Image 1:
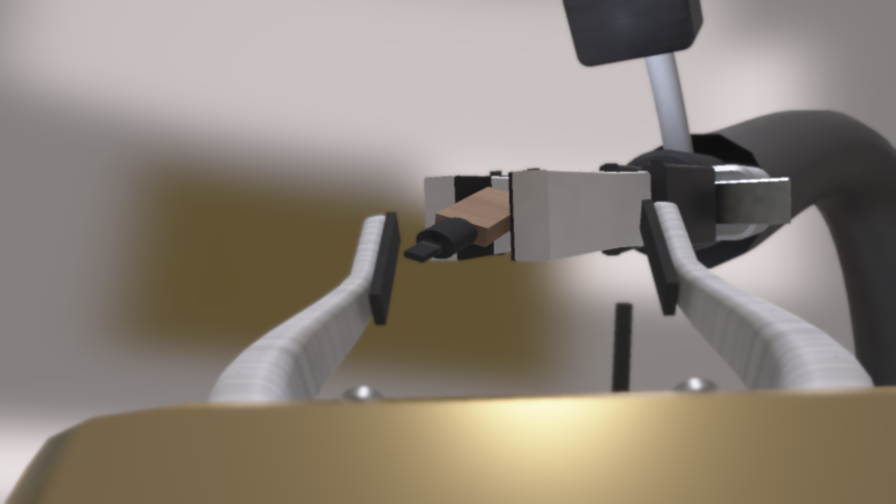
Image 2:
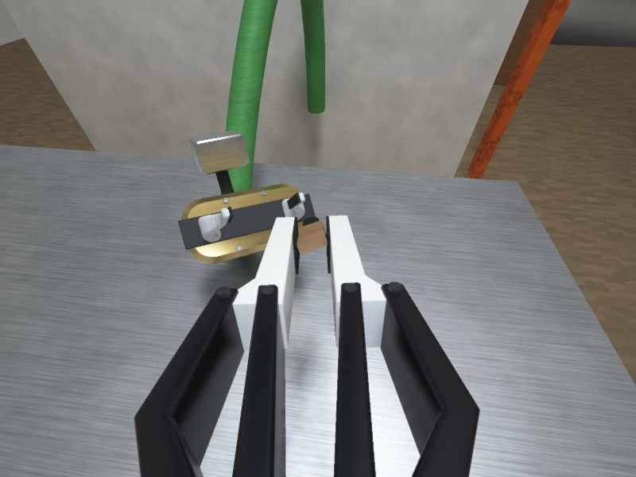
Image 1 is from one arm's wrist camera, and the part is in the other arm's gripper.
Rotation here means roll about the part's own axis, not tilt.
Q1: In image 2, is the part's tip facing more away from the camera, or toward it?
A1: away
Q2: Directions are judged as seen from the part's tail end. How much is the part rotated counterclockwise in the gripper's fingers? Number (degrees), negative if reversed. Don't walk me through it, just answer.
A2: 17
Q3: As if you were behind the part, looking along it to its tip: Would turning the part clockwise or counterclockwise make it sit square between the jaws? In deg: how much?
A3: clockwise, 17 degrees
